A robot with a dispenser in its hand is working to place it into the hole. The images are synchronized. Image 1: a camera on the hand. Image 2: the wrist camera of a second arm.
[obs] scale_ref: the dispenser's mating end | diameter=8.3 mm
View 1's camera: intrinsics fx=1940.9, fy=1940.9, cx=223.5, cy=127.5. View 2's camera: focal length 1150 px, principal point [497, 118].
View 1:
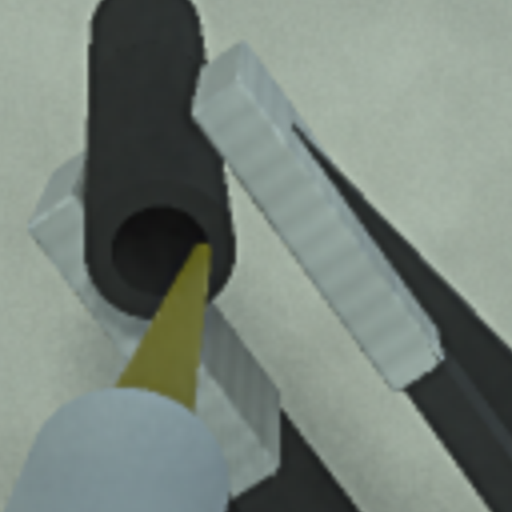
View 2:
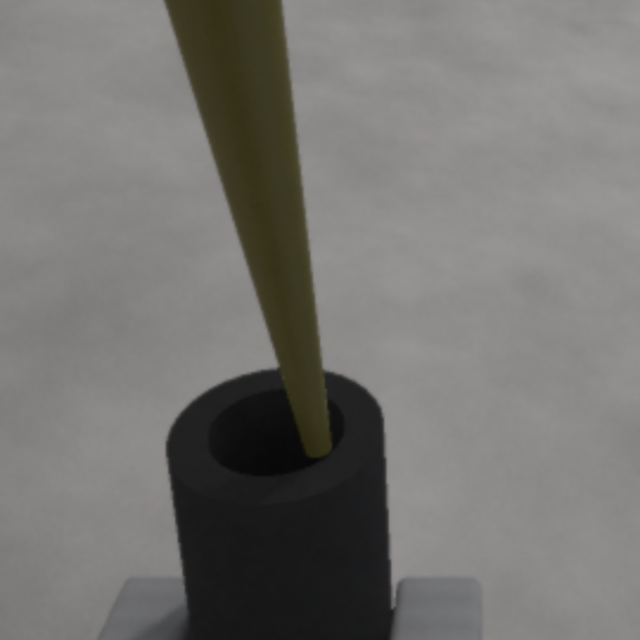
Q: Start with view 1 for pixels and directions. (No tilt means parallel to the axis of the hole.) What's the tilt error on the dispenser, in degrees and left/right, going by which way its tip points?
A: 9.9° right
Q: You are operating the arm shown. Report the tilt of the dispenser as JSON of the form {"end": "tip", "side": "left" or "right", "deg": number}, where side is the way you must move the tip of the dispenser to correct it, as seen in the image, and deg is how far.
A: {"end": "tip", "side": "left", "deg": 9.9}
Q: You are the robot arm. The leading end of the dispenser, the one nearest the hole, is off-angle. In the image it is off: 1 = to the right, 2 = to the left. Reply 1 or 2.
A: 1
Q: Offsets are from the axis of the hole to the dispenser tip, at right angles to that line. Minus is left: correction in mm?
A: -3.9 mm
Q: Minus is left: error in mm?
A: 3.9 mm
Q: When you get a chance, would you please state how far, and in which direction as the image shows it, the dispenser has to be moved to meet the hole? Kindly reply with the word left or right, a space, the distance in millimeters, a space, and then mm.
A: left 3.9 mm
